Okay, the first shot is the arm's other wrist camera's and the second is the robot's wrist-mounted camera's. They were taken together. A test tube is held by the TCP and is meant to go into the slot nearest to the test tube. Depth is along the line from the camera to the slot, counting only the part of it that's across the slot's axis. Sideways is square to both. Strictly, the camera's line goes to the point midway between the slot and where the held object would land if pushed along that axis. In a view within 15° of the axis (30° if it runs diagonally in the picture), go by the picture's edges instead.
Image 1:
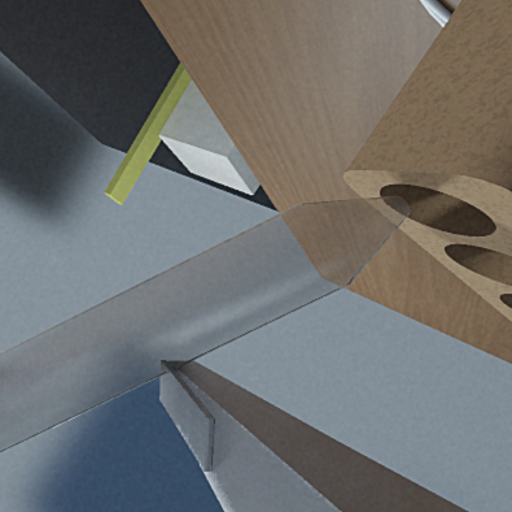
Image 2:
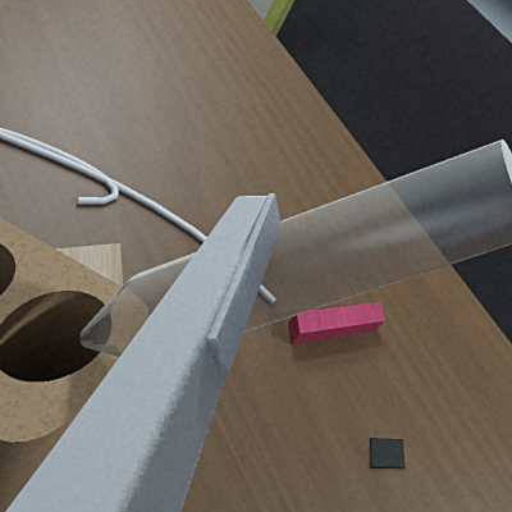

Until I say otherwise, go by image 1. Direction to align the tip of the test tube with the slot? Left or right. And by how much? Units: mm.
Right, 6.4 mm
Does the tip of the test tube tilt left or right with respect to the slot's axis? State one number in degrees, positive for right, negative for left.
26
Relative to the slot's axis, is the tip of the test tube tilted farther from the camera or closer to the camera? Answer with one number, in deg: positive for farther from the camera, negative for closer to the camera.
20
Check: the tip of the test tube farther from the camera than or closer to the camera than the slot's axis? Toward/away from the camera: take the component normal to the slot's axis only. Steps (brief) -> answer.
Image 1: tip at (399, 206), slot at (433, 210)
Image 2: tip at (90, 336), slot at (56, 333)
Let g be the gap along the axis, d the offset away from image 1's camera, and s the offset to the right in image 1
s ≈ -6.4 mm
In image 1 it looks 1.8 mm out along the axis: 0.95 g + 0.32 d + 0.01 s = 1.8
In image 2 it looks -0.4 mm out along the axis: 0.46 g + 0.83 d - 0.32 s = -0.4
Solving: g = 3.6 mm, d = -5.0 mm
=> Closer
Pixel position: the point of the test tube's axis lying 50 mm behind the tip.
(210, 299)
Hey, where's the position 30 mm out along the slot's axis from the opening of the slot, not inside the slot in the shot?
(358, 315)
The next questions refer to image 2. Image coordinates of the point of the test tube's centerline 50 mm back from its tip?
(244, 282)
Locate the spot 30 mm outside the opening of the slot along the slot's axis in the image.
(82, 270)
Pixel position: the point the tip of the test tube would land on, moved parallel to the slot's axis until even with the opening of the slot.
(87, 342)
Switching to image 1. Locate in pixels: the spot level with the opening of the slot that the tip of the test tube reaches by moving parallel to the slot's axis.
(409, 193)
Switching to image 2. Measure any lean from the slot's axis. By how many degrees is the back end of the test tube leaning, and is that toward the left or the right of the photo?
32°, toward the right.
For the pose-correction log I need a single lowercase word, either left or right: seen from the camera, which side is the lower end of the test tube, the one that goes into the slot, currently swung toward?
left
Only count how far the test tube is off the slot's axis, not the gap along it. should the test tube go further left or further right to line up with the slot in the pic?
further left
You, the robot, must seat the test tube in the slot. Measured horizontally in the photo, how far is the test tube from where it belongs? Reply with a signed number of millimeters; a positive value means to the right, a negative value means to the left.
+7.8 mm
